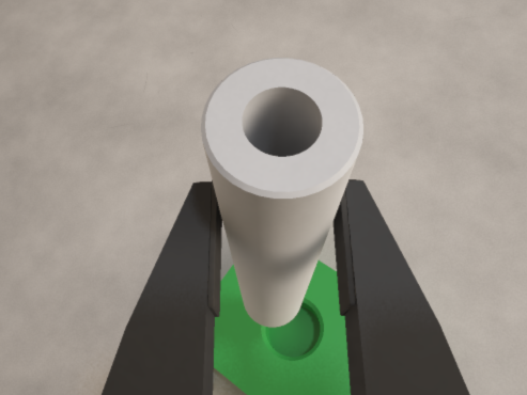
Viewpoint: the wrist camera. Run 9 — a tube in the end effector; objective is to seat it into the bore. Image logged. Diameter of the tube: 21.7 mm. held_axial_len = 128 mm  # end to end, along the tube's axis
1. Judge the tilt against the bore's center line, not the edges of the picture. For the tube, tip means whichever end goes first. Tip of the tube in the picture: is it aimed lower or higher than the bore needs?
higher
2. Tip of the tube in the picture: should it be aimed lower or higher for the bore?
lower
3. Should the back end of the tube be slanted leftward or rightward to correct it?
It should be slanted leftward.
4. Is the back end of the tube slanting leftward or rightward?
It slants rightward.
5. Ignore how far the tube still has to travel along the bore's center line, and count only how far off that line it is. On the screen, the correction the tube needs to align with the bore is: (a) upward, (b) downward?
(a) upward
